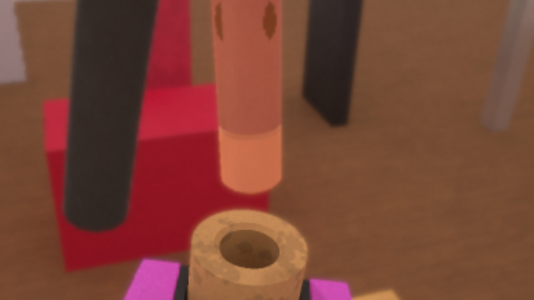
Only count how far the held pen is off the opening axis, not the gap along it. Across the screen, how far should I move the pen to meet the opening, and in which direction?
1 mm to the right

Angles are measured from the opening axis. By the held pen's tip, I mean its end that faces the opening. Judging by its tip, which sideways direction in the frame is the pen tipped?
Right

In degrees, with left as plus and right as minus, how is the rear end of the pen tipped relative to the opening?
+8°

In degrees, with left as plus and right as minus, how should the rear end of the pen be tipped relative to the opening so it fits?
-8°

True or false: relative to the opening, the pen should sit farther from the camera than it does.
True

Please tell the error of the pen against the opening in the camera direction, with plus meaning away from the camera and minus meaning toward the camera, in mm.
-2 mm

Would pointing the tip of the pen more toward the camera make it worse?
Yes

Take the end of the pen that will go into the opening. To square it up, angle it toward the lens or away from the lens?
Away from the lens
